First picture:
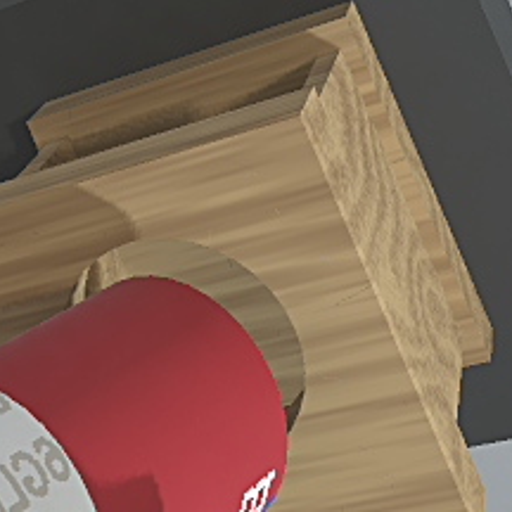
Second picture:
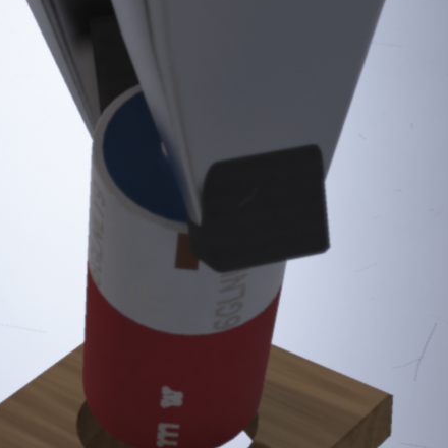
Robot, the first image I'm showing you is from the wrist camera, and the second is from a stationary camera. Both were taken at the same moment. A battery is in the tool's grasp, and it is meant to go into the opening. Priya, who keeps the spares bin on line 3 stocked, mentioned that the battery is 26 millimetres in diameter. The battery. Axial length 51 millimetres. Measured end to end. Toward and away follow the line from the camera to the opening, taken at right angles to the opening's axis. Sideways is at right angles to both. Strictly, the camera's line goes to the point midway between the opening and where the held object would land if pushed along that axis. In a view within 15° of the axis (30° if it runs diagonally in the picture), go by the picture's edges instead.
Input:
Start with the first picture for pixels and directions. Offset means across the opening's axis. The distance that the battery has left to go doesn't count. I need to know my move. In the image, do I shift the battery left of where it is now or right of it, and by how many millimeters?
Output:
Left of it, 1.5 mm
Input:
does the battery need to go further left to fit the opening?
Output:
yes
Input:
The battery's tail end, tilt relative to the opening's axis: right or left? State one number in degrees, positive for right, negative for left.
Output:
-19
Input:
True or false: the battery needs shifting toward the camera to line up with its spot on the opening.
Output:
True
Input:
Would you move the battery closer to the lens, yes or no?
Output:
Yes
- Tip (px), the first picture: (175, 402)
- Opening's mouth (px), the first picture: (179, 357)
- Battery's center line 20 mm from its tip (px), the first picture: (55, 485)
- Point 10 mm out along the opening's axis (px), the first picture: (155, 407)
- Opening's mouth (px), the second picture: (167, 420)
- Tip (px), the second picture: (172, 381)
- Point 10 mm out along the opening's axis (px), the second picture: (165, 365)
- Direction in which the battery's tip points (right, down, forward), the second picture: [-0.09, 0.58, 0.81]
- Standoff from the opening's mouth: 5.8 mm
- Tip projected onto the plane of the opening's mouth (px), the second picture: (173, 413)
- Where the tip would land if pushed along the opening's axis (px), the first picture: (188, 372)
